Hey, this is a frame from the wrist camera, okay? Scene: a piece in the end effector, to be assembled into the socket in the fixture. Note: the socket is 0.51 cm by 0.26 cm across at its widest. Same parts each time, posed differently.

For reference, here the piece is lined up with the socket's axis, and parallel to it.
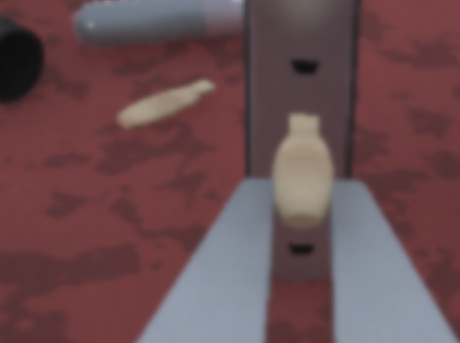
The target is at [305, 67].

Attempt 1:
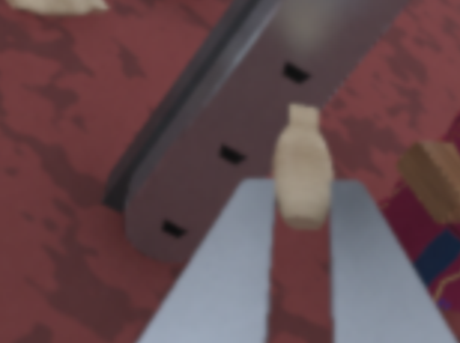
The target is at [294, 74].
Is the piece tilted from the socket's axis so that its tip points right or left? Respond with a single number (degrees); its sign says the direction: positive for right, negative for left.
-1

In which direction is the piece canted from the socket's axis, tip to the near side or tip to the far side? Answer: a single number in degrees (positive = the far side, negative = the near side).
-3

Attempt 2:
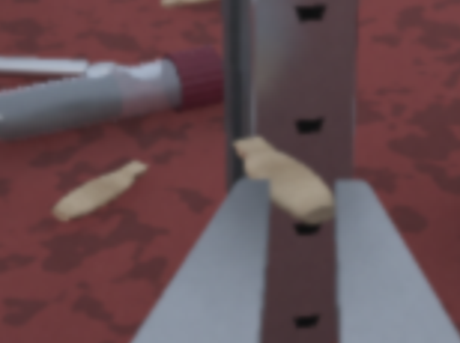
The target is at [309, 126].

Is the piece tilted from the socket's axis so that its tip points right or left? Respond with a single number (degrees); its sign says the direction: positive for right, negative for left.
-14

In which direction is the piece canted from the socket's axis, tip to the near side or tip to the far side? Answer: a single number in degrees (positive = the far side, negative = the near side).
0

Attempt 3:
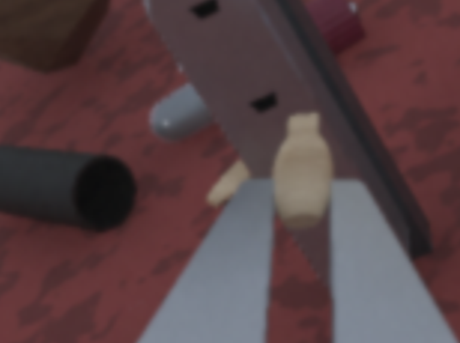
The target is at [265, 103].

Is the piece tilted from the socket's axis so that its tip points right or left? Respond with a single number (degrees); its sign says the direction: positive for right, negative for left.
0

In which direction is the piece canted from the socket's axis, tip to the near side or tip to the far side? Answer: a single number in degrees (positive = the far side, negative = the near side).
0

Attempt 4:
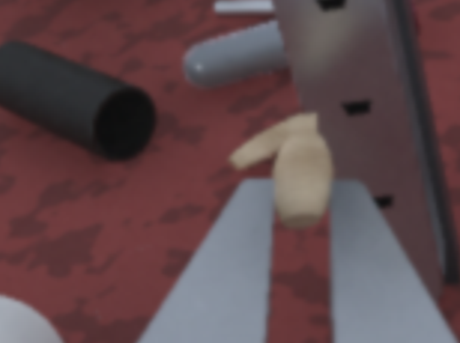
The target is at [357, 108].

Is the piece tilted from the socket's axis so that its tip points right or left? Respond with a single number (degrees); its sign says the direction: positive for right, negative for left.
-5

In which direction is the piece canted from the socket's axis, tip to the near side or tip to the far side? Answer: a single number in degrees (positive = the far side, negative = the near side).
3

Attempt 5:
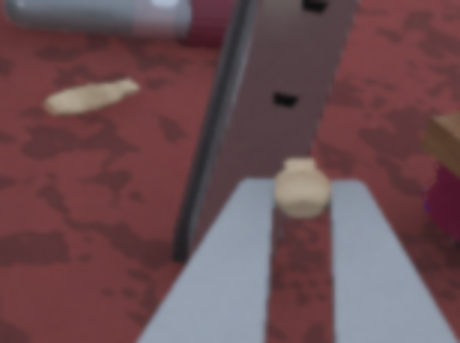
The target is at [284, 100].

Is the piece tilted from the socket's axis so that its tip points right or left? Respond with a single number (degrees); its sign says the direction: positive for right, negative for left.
1

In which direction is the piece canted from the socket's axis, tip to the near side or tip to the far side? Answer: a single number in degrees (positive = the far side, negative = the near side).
21

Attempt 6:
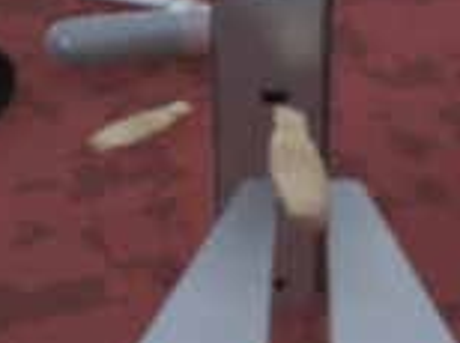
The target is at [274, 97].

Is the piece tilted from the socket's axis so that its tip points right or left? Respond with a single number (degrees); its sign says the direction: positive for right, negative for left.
-8

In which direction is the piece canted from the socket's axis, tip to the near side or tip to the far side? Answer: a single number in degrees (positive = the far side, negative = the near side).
-3

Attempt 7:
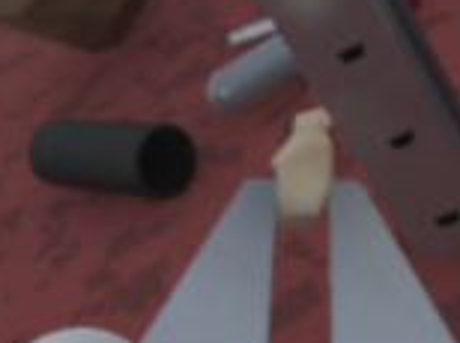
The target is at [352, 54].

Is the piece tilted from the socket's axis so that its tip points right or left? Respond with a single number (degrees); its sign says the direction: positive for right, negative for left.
4

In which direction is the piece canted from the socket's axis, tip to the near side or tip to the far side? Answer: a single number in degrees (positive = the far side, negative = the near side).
-2
